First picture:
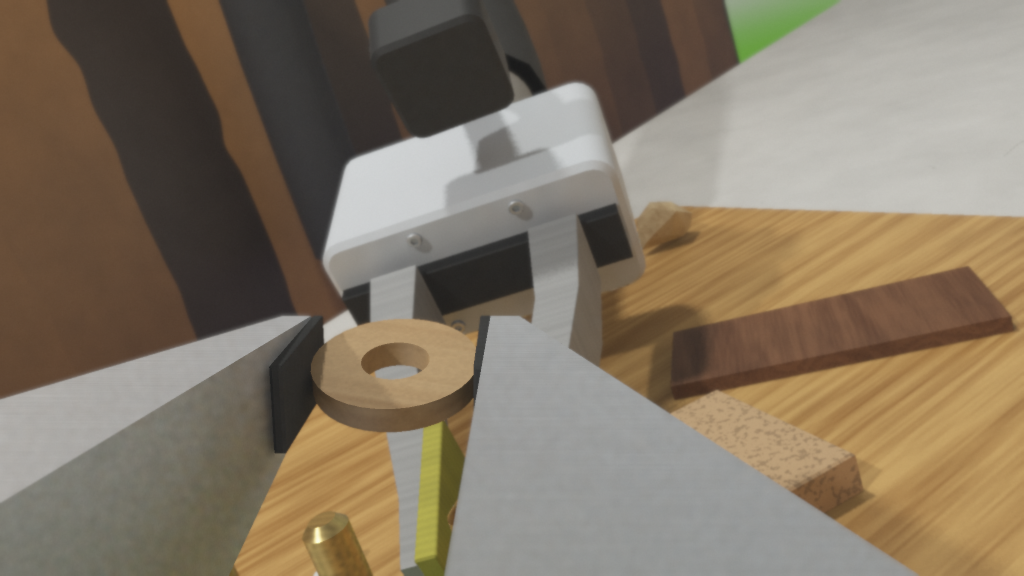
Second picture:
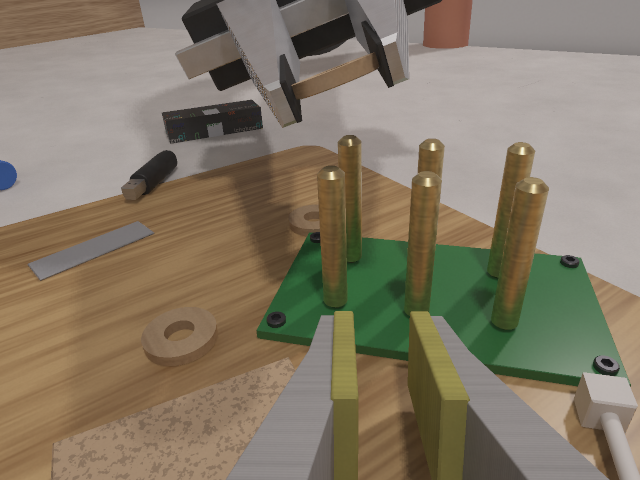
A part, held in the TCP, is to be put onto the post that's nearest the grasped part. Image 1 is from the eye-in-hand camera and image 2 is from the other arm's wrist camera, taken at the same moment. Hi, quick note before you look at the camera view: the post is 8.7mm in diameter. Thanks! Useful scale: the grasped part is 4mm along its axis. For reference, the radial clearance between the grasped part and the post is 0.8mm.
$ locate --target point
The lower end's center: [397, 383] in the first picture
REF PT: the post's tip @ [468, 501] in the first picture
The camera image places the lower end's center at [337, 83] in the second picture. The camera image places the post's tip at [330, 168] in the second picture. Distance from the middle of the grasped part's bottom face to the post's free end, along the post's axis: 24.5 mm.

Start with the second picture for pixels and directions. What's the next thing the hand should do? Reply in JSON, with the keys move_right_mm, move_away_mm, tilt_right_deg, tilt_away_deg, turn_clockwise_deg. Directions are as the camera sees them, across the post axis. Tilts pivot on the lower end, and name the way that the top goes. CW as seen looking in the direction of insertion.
{"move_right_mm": -2.8, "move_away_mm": -3.4, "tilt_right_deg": 18, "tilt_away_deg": -10, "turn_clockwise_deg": 0}
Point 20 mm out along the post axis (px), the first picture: [427, 395]
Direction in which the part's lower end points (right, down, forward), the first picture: [0.00, 0.88, 0.47]
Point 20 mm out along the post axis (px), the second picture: [328, 103]
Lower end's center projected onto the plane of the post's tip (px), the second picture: [339, 164]
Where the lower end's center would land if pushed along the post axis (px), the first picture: [449, 516]
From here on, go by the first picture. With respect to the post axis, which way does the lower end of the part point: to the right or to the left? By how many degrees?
Left, 15°
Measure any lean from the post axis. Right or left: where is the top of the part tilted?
right
